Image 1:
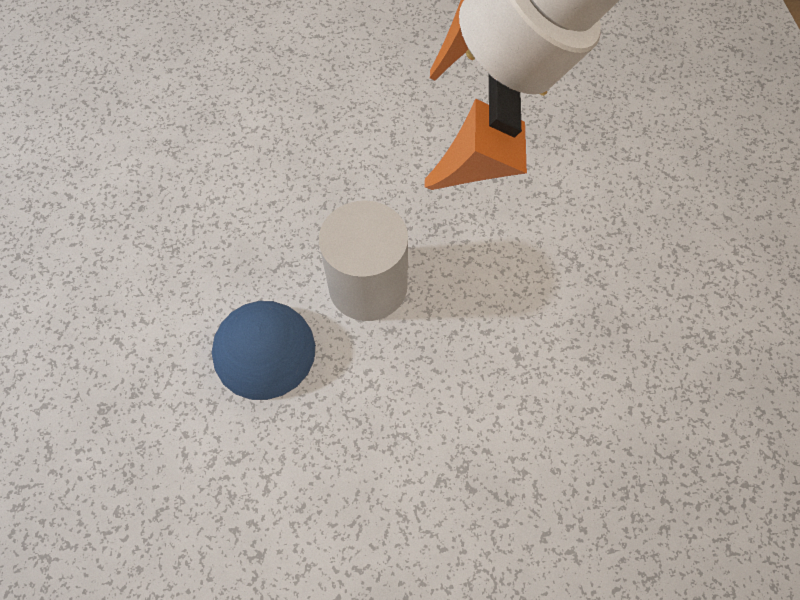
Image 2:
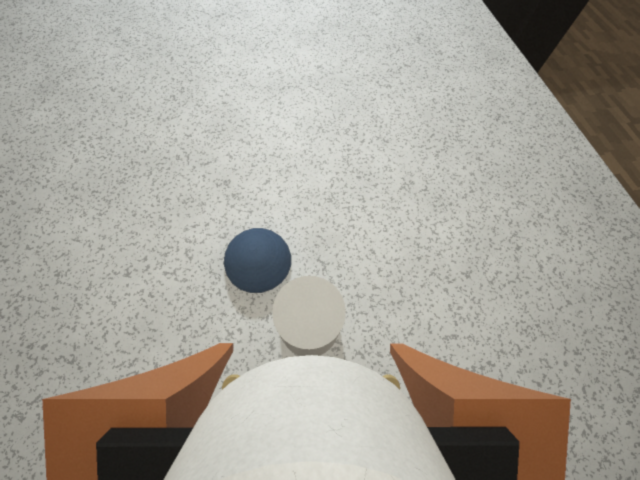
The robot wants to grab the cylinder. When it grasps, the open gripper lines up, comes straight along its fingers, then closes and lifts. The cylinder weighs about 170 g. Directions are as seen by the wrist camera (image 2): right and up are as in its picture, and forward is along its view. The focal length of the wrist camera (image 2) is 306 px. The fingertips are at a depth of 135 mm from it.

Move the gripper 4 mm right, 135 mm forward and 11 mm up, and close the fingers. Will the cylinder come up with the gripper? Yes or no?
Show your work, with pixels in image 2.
Open fingertips: (281, 280) and (359, 281)
Their height above the table: 59 mm
Way in: clear.
The fingers overlap it by 11 mm from their tips.
They meet a corner or a slope.
That's too steep for friction to hold.
Answer: No
